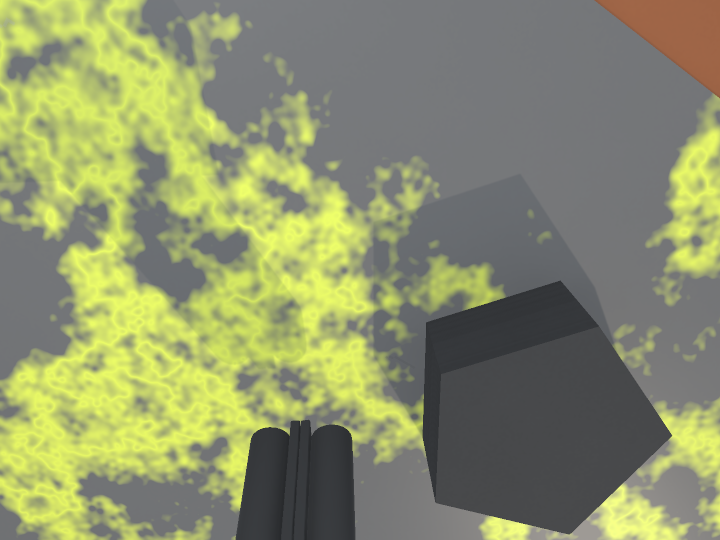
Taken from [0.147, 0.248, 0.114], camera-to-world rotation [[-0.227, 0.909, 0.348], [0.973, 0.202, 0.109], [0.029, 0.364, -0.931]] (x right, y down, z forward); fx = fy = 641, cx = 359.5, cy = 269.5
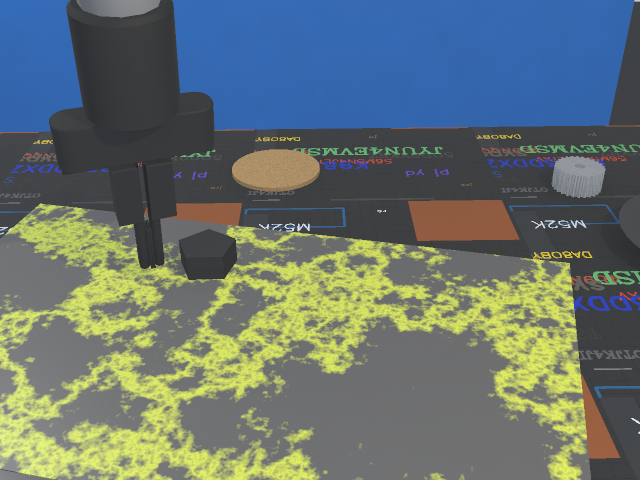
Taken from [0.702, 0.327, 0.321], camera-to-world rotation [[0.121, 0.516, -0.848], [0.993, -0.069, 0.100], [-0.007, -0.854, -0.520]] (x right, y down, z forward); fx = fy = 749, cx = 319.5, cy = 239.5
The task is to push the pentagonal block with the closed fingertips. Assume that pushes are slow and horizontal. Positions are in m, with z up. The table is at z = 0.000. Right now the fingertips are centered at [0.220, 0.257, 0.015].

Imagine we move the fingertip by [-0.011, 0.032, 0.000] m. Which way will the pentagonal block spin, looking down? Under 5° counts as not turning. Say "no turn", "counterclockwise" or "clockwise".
no turn
